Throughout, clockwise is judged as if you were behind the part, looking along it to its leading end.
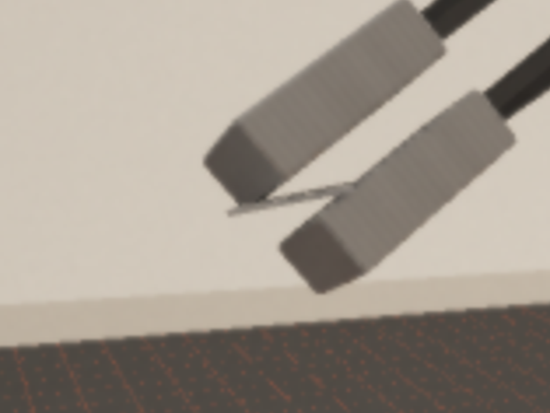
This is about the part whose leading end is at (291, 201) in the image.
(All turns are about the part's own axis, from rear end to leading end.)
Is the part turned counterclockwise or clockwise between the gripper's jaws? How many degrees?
counterclockwise, 27°
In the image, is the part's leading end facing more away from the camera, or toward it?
toward
